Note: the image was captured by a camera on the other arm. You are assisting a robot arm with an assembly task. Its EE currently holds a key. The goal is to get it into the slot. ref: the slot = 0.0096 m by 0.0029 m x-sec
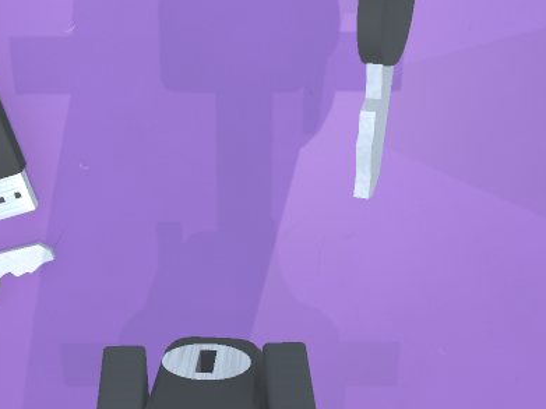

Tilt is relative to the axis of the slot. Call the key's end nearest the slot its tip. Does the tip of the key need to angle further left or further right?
Further right
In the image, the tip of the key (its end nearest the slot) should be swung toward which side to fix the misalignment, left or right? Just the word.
right
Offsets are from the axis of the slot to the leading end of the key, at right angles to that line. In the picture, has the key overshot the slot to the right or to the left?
It has overshot to the right.
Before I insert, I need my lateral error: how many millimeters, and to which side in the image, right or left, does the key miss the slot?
24 mm, right
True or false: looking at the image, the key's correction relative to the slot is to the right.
False
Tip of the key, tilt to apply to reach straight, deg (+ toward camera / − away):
-2°
